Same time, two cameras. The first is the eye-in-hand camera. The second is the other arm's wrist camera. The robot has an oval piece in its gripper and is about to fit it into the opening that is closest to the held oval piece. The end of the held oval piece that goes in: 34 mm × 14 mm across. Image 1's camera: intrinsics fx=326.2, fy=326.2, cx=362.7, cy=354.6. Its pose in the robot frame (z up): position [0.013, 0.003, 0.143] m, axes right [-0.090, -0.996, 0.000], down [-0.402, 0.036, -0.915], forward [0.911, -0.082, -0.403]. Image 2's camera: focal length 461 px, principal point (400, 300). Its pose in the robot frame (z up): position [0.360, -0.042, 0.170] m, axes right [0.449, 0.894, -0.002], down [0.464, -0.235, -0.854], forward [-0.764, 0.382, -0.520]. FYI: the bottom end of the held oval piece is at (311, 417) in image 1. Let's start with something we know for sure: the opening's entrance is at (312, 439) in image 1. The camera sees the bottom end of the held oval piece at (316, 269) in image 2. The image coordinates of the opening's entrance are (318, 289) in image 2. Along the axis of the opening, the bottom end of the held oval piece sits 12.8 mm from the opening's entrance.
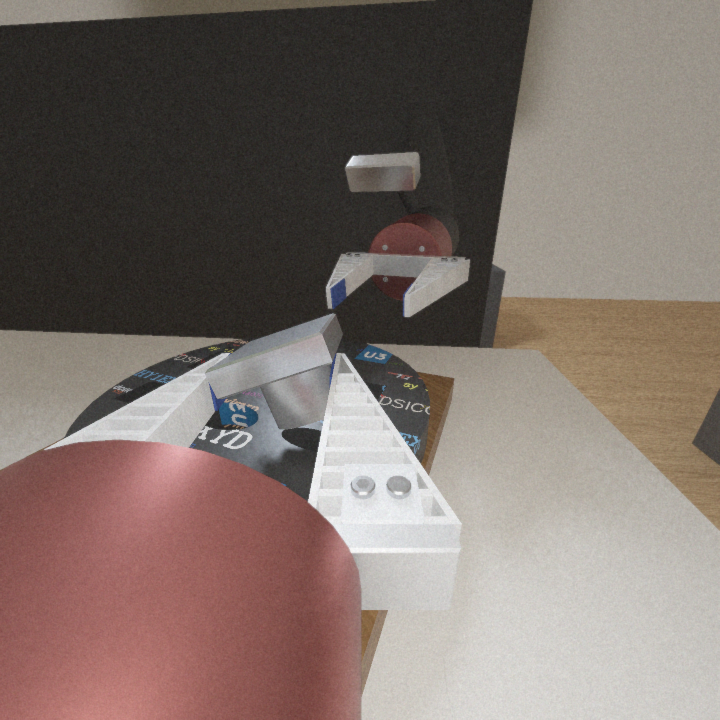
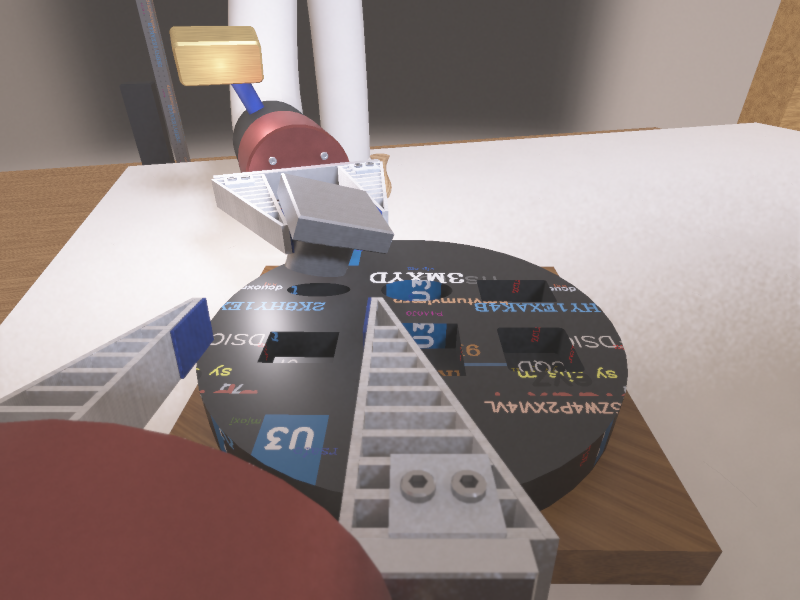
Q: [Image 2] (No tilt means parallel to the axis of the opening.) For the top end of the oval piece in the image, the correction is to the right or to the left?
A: left
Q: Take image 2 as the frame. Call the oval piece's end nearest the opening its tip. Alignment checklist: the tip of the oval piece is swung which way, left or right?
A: left
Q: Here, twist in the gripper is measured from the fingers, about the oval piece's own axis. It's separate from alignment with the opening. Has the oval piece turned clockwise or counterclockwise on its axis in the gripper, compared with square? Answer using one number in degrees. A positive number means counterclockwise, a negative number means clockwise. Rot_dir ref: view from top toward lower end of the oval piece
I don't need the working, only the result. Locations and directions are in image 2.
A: -1
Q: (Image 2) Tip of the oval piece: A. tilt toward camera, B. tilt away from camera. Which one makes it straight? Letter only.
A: A
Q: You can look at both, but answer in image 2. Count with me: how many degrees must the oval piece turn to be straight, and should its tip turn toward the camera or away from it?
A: 5 degrees, toward the camera.
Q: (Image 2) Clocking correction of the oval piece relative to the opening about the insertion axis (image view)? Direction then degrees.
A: CW 22 deg
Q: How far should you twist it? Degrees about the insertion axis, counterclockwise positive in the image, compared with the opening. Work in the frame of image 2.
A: -22
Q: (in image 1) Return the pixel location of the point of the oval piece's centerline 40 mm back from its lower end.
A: (278, 338)
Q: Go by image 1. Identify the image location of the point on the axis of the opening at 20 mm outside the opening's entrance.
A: (310, 404)
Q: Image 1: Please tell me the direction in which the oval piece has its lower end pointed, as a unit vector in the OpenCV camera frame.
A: [0.32, 0.91, 0.25]
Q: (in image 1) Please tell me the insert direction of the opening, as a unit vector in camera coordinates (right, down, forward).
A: [0.00, 0.91, 0.40]
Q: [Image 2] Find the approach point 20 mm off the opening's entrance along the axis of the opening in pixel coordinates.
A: (315, 256)
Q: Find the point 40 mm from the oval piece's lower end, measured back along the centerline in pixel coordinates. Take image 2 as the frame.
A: (336, 202)
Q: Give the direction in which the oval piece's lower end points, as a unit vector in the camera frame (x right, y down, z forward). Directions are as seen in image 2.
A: [-0.35, 0.79, 0.50]
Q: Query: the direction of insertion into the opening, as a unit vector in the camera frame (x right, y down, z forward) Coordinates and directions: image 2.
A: [0.00, 0.85, 0.52]
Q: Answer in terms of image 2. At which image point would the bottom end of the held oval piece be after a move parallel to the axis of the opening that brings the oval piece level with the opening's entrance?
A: (318, 289)
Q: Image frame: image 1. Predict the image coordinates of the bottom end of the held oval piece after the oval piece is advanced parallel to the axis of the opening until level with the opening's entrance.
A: (313, 439)
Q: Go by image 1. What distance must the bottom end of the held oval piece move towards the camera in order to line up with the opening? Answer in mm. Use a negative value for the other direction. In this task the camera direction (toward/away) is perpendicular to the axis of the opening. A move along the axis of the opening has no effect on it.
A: 0.0
